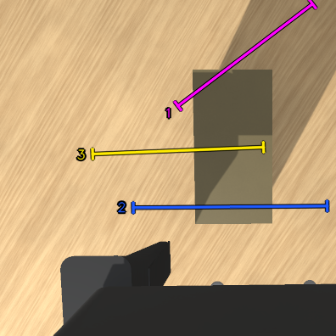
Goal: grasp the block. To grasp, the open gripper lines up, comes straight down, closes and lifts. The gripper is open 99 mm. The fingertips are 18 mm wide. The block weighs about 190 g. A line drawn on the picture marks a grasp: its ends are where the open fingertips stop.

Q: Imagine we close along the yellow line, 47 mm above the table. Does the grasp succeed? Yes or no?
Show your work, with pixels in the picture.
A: Open fingertips: (92, 154) and (263, 147)
Way in: a finger hits the block at (263, 134).
Answer: No
